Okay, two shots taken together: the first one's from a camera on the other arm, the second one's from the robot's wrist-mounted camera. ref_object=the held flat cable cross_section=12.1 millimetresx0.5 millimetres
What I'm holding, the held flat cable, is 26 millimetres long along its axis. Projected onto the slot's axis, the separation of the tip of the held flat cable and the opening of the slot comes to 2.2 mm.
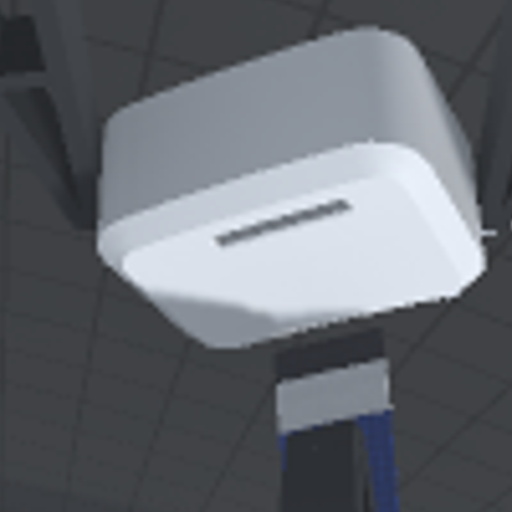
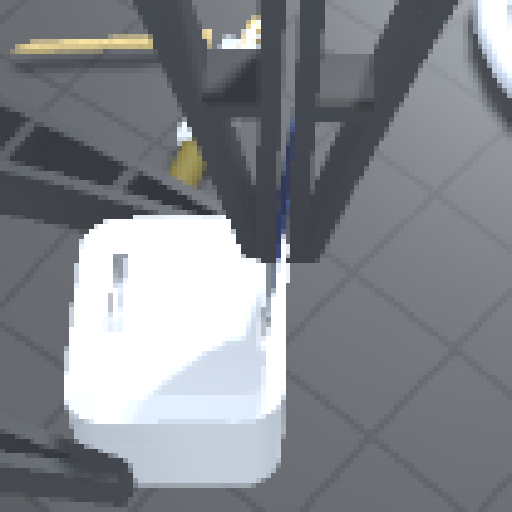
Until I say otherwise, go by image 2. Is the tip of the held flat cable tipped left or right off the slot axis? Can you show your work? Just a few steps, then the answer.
Tip at x=267, y=300
20 mm back along its center line: x=284, y=192
If it were straight, that would be at x=270, y=192
The difference has a component of 14.2 px right
At about 9.88 px/mm, that's 14.2 / 9.88 = 1.4 mm
Its tail end leans asin(1.4 / 20) = 4° that way, so its tip points left
Answer: left

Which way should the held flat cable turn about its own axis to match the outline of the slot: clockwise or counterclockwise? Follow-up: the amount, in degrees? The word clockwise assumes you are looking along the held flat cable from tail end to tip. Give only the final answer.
counterclockwise, 1 degree

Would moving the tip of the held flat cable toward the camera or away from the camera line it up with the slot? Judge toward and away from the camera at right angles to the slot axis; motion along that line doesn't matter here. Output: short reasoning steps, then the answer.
Image 2: tip at x=267, y=300, slot at x=116, y=291
Image 1: tip at x=327, y=340, slot at x=279, y=225
Let g be the gap along the axis, d the offset away from image 2's camera, and s the offset to the right in image 2
s ≈ 17.5 mm
In image 2 it looks -3.8 mm out along the axis: 0.62 g + 0.78 d - 0.07 s = -3.8
In image 1 it looks 12.8 mm out along the axis: 0.78 g - 0.32 d + 0.54 s = 12.8
Solving: g = 2.2 mm, d = -5.1 mm
Answer: away
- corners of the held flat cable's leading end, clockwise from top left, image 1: x=274, y=352, x=381, y=326, x=382, y=328, x=276, y=354
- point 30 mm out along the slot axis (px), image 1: x=286, y=497
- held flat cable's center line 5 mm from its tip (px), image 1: x=330, y=380
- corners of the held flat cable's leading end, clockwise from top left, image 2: x=266, y=263, x=270, y=263, x=267, y=338, x=263, y=338
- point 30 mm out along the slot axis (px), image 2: x=88, y=125
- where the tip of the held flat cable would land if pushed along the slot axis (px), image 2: x=266, y=310
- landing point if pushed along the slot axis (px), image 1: x=327, y=324

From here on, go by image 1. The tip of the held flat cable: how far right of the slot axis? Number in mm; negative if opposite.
4.2
